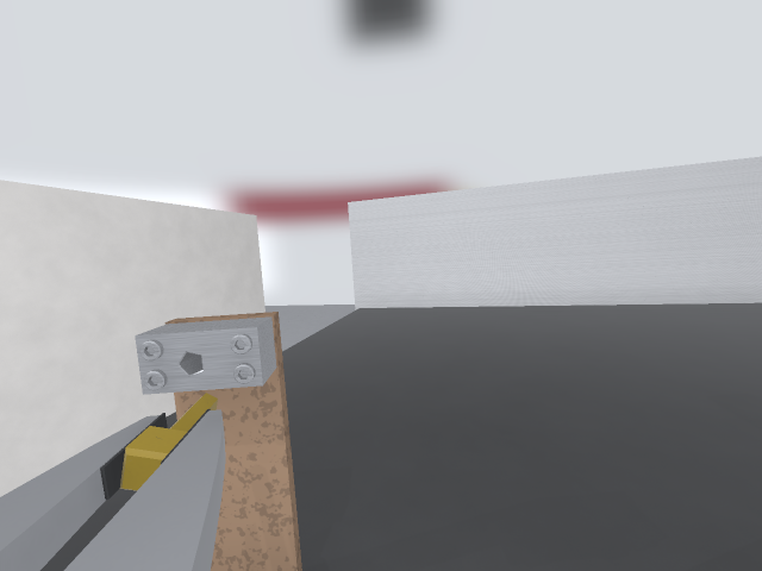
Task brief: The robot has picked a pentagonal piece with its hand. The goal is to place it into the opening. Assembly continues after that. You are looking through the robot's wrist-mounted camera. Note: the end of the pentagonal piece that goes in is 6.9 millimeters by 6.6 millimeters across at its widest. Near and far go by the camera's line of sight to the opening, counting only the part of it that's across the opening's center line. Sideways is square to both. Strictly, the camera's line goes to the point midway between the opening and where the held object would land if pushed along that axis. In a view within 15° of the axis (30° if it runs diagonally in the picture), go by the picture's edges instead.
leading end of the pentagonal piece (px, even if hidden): [208, 402]
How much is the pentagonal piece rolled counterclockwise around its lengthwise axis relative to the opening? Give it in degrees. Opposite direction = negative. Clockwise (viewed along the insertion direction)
-15
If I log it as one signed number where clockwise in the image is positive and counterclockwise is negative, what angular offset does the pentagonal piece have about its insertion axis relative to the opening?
15°
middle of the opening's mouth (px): [191, 363]
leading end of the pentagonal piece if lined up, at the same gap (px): [183, 368]
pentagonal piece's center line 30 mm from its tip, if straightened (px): [150, 459]
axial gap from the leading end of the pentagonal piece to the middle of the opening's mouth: 5 mm
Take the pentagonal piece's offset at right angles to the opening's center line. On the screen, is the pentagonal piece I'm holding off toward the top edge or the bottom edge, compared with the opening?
bottom
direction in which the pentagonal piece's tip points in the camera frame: [-0.07, -0.11, 0.99]
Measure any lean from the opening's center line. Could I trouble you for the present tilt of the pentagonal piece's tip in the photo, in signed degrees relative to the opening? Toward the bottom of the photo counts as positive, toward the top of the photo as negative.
-2°
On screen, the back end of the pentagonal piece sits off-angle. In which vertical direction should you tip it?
Up
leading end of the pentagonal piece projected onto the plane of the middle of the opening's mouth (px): [215, 396]
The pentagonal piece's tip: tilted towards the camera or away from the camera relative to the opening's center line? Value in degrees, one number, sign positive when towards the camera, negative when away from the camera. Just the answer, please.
-1
